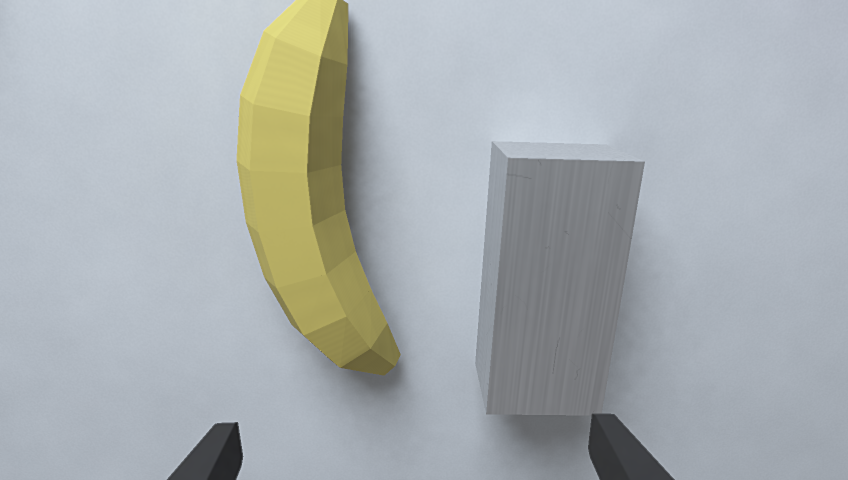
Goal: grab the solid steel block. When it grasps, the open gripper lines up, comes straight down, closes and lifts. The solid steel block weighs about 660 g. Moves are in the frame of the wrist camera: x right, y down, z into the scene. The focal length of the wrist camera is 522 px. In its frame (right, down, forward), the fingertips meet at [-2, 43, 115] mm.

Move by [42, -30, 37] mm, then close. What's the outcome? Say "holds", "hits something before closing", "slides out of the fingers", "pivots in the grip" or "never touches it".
holds

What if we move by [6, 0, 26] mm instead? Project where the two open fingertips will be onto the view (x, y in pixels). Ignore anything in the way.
[295, 402] and [580, 396]

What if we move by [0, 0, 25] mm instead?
[273, 403] and [560, 396]
